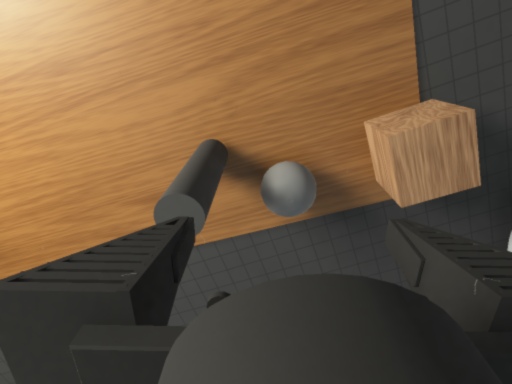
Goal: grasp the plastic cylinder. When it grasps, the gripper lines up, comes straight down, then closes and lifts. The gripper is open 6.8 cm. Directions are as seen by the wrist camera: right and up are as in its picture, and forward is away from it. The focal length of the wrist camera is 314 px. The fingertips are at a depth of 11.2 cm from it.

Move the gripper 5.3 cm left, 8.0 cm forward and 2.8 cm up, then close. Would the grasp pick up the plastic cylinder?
Yes.
